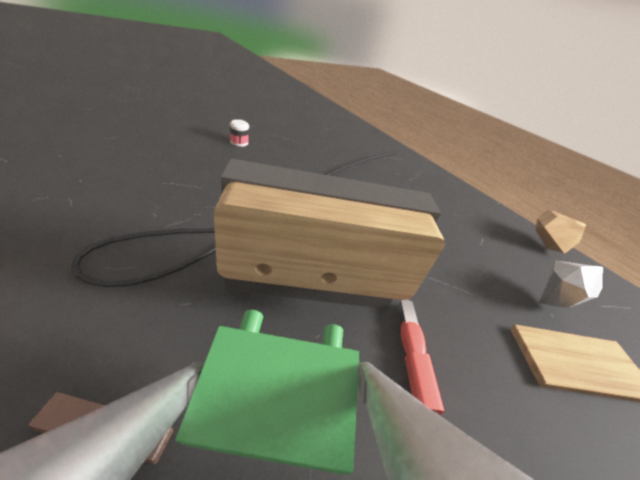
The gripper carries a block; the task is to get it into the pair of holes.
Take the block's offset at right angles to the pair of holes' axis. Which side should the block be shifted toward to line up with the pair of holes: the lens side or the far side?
the far side
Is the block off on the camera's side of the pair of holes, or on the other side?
the camera's side
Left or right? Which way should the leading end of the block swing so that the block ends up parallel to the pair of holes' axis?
Left
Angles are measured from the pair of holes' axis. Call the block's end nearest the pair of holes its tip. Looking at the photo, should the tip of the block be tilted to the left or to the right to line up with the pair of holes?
To the left.
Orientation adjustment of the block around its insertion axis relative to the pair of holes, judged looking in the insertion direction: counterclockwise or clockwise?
clockwise
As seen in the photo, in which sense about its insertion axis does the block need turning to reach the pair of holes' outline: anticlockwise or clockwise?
clockwise
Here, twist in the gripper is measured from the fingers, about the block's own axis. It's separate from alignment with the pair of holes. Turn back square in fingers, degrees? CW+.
-6°
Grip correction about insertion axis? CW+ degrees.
-6°
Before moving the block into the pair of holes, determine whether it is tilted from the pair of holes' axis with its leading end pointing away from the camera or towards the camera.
Towards
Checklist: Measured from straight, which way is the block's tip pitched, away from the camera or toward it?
The tip is pitched 10° toward the camera.
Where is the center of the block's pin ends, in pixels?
(293, 320)
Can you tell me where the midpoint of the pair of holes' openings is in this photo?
(296, 273)
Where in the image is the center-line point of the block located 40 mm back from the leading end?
(270, 430)
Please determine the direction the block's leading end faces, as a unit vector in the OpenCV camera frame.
[0.14, -0.75, 0.65]
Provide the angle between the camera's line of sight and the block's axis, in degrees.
66 deg
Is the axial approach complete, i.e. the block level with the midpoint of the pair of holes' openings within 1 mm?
No
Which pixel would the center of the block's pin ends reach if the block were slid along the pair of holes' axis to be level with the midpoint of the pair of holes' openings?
(298, 266)
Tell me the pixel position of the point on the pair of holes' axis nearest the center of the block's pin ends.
(292, 327)
